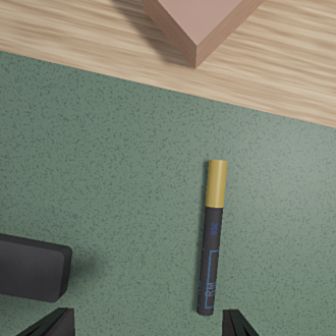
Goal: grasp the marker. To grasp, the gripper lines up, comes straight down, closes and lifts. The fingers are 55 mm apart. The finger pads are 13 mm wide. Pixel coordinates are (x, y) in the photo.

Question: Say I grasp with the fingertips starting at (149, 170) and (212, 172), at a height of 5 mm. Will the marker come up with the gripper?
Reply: No
